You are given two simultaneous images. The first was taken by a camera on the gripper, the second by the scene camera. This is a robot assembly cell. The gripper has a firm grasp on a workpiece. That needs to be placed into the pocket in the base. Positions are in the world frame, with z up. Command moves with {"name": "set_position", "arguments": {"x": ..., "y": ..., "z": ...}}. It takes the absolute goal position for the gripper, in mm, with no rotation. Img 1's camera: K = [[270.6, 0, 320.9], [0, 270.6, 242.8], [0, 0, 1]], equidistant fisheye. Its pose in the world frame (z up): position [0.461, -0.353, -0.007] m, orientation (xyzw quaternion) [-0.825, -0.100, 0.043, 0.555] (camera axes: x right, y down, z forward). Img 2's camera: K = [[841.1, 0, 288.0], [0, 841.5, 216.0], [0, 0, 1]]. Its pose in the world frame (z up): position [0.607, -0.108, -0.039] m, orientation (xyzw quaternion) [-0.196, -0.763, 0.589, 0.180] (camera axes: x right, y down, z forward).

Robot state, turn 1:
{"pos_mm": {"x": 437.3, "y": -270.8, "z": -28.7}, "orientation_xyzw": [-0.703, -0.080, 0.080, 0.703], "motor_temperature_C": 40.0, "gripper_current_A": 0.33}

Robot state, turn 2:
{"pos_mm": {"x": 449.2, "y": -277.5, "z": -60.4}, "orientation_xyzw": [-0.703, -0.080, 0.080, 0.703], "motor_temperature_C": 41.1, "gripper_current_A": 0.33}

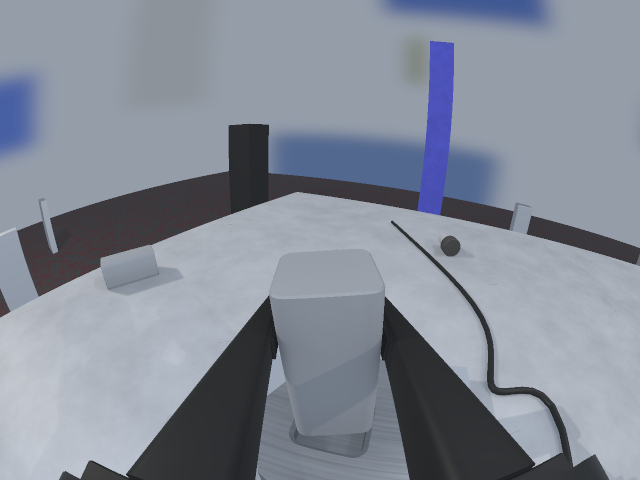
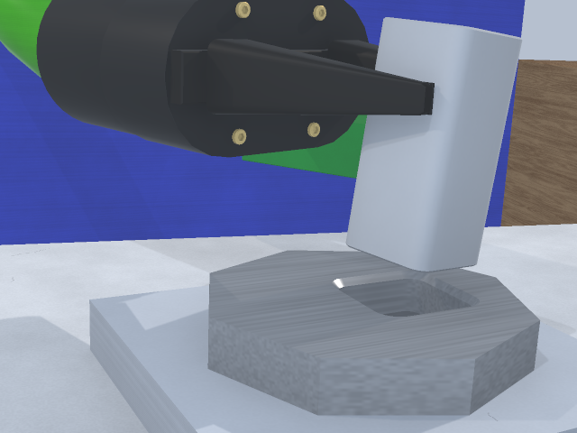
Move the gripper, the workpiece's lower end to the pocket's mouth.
{"name": "set_position", "arguments": {"x": 450.4, "y": -277.7, "z": -71.4}}
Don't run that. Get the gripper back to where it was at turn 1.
{"name": "set_position", "arguments": {"x": 437.3, "y": -270.8, "z": -28.7}}
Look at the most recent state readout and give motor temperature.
41.1 C
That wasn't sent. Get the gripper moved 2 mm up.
{"name": "set_position", "arguments": {"x": 449.2, "y": -277.5, "z": -58.4}}
